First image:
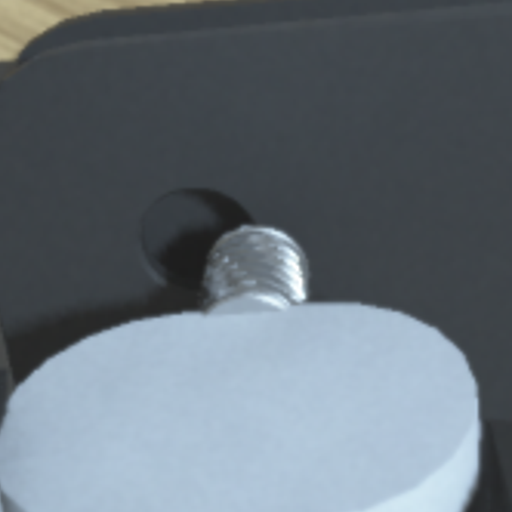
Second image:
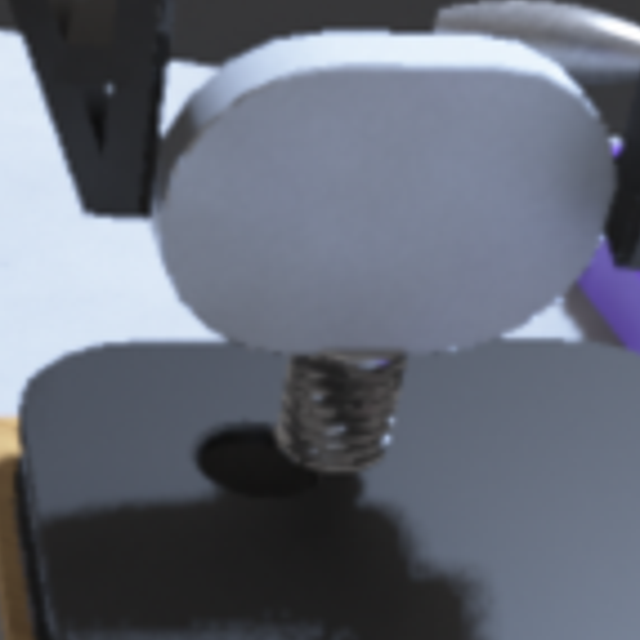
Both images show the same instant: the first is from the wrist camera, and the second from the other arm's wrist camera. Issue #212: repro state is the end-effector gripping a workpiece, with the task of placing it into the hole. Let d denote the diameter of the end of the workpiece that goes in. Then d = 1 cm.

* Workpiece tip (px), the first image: x=257, y=269
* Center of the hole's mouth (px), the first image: x=197, y=243
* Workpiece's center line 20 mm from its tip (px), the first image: x=242, y=403
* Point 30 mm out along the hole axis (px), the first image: x=154, y=453
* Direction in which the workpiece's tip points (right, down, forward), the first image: [0.02, -0.35, 0.94]
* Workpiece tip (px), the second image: x=329, y=444
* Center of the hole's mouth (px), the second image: x=257, y=458
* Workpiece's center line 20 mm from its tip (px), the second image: x=370, y=245
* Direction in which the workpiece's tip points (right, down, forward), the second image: [-0.04, 0.80, 0.60]
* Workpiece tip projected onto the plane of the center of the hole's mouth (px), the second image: x=324, y=469
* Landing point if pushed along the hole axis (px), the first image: x=259, y=254
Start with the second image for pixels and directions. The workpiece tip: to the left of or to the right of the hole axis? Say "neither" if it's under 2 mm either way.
Right
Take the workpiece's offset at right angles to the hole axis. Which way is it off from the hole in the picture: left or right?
Right
